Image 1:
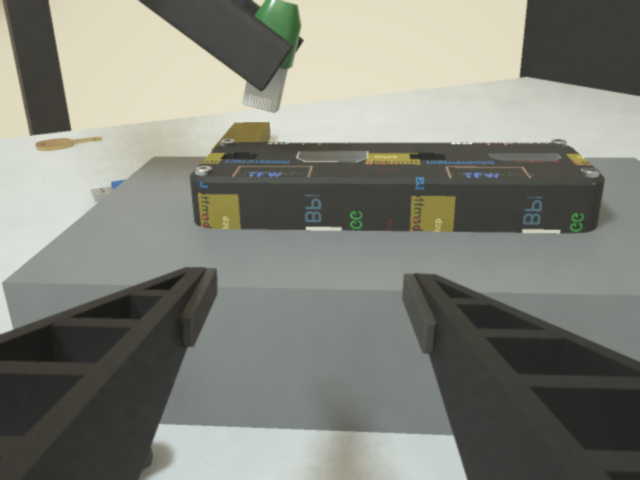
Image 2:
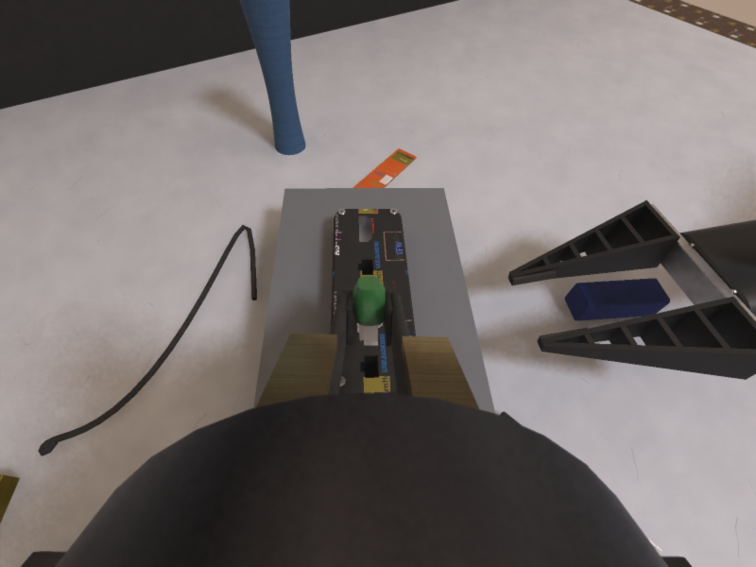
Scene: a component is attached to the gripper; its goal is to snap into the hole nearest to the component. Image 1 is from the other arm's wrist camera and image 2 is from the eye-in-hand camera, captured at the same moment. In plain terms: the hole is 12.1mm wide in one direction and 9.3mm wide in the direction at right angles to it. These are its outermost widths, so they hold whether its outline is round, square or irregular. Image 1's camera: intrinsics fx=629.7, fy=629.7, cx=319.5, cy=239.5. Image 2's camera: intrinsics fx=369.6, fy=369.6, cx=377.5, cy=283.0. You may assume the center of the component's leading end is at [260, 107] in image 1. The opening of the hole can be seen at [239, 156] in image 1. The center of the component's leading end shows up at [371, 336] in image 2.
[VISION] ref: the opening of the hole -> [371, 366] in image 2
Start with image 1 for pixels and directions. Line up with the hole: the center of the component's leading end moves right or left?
left
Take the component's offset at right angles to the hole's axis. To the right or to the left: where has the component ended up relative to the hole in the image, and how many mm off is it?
To the right, 8.3 mm
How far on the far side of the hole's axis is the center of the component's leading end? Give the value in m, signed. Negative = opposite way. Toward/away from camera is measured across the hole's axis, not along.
-0.0014
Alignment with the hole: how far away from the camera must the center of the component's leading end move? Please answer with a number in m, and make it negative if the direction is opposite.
0.0014
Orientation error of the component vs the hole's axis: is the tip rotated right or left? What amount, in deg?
left, 15°
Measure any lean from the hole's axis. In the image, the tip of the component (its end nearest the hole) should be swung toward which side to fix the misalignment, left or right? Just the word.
right
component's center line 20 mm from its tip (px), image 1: [273, 47]
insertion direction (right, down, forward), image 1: [0.02, 0.92, 0.39]
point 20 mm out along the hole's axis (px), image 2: [372, 349]
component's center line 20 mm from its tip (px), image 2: [369, 307]
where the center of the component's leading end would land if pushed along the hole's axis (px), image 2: [370, 351]
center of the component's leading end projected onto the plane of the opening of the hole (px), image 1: [263, 156]
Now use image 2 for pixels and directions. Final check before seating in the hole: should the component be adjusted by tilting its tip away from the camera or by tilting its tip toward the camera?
It should be adjusted by tilting its tip 14° away from the camera.
